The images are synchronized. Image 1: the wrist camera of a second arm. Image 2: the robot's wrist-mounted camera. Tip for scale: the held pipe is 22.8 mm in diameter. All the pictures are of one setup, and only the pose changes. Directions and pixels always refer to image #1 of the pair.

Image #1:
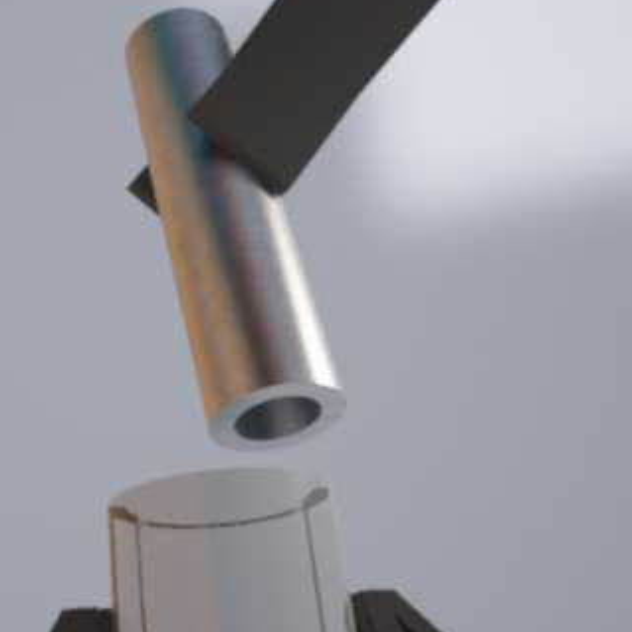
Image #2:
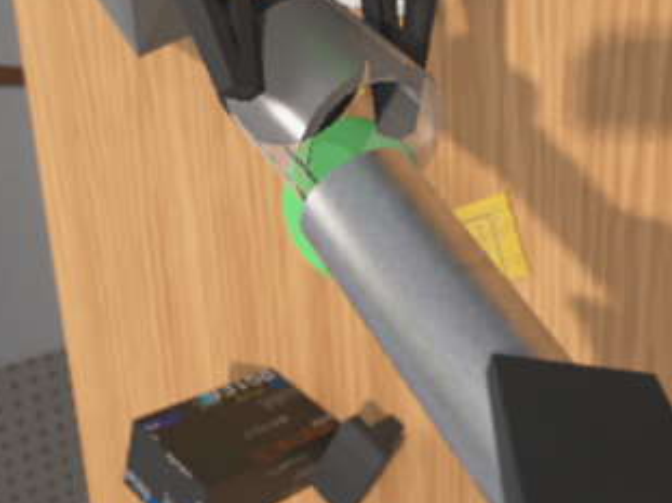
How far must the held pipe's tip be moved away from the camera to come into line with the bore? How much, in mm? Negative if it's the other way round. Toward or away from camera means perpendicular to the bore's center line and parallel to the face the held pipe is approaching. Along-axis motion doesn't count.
-6.0

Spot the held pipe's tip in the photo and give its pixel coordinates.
(277, 418)

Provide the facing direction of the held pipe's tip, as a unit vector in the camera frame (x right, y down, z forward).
[0.16, 0.78, -0.61]

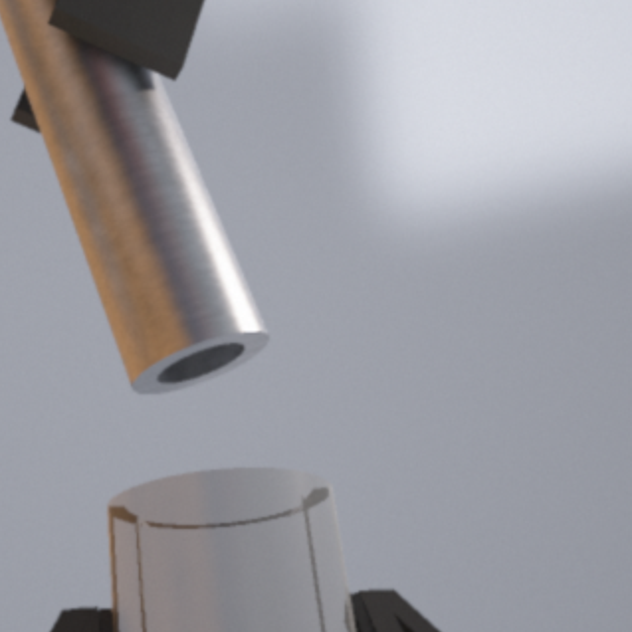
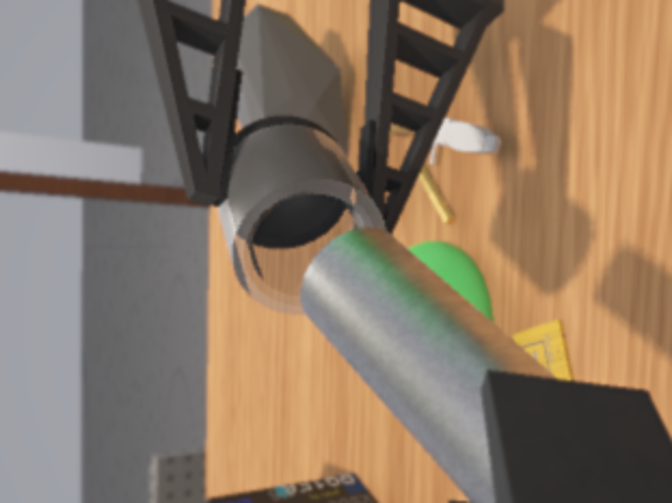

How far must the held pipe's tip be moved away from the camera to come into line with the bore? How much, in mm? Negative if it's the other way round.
6.1

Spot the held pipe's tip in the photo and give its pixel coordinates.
(201, 363)

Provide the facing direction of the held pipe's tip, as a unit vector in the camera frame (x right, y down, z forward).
[0.33, 0.86, -0.38]
